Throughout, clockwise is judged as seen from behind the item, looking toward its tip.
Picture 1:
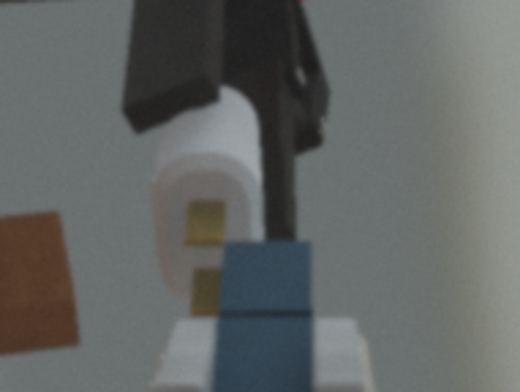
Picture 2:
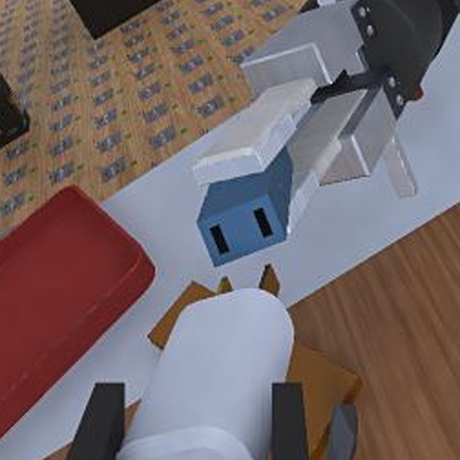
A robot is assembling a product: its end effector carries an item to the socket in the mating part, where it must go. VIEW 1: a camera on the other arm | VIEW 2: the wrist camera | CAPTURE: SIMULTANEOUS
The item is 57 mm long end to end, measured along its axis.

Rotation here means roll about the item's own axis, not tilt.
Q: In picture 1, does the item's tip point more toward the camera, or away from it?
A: Toward
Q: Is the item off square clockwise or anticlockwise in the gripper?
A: Anticlockwise
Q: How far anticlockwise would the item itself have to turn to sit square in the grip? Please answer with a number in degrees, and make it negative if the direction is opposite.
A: -24
